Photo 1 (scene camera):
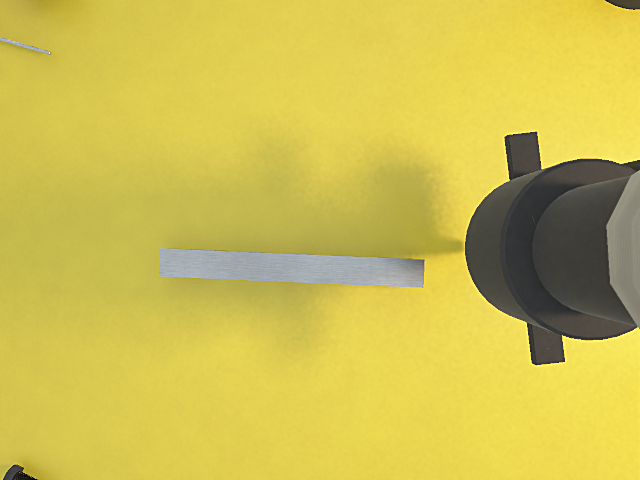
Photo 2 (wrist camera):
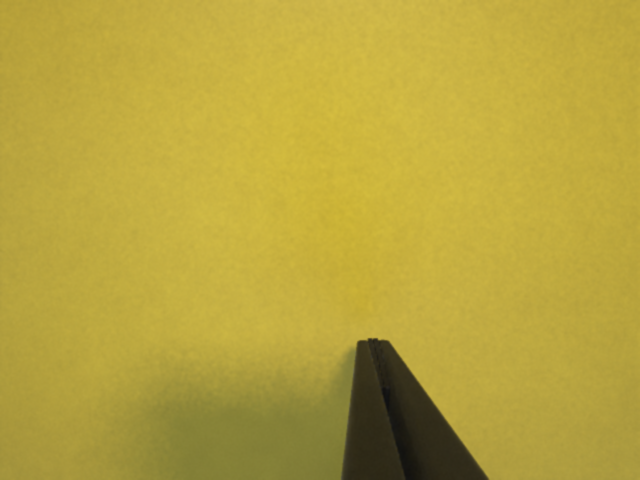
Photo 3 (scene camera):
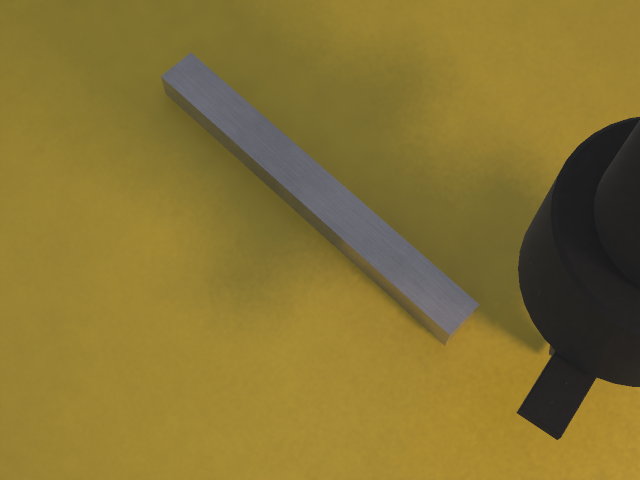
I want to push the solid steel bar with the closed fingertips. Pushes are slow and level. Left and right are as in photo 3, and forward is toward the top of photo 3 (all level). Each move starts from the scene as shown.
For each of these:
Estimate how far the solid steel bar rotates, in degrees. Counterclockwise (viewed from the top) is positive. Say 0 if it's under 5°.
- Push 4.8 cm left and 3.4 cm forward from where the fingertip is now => 0
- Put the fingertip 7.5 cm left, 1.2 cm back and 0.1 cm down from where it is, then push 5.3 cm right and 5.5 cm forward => 22
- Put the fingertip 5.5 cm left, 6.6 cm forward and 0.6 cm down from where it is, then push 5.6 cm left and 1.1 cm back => -18
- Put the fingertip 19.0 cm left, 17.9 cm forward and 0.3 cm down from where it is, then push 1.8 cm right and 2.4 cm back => 0
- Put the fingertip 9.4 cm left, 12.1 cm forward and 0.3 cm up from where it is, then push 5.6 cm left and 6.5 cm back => 27
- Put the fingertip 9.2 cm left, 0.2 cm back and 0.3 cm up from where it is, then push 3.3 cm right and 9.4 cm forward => 33
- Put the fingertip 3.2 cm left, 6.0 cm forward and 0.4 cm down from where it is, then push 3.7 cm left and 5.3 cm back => -16
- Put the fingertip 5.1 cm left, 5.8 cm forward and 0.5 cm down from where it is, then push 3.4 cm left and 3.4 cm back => -18
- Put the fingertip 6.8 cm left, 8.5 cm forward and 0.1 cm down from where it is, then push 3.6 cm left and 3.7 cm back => -17
